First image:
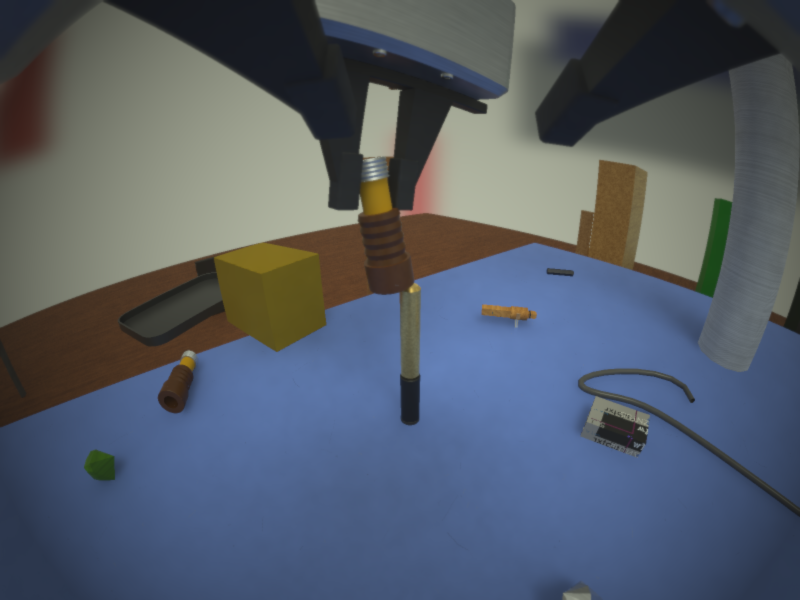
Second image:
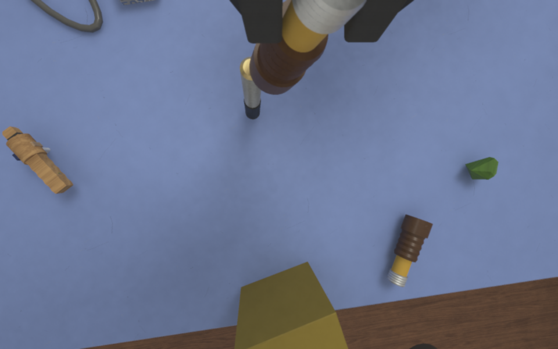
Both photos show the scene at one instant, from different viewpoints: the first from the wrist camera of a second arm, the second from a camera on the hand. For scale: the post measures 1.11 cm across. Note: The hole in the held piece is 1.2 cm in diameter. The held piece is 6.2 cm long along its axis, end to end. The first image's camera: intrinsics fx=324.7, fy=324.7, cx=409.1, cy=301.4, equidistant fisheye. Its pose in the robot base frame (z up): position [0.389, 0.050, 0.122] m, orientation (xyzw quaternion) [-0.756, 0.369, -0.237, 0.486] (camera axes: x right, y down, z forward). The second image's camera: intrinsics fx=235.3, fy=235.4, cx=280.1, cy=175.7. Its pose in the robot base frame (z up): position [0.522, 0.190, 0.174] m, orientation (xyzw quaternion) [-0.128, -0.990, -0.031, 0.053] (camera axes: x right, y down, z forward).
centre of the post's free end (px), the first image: (410, 285)
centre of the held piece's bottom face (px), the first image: (392, 284)
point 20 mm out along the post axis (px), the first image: (410, 247)
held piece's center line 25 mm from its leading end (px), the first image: (382, 236)
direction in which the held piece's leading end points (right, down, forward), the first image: [0.15, 0.88, 0.45]
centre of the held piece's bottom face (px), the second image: (273, 69)
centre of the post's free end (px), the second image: (251, 67)
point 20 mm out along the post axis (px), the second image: (250, 45)
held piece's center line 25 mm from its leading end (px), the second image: (289, 46)
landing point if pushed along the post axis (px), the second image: (273, 71)
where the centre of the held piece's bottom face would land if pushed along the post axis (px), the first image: (392, 289)
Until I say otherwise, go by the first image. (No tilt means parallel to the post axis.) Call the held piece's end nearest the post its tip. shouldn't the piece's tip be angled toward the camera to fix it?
yes
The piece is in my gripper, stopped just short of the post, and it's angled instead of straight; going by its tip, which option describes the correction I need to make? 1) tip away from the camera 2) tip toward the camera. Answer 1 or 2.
2
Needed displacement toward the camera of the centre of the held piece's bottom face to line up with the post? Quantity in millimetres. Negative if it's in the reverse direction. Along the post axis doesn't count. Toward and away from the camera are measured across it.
-4.7
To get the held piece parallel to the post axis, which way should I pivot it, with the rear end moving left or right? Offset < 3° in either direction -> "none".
right
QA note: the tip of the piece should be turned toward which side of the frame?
Left
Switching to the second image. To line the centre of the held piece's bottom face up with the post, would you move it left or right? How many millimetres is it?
10.3 mm left
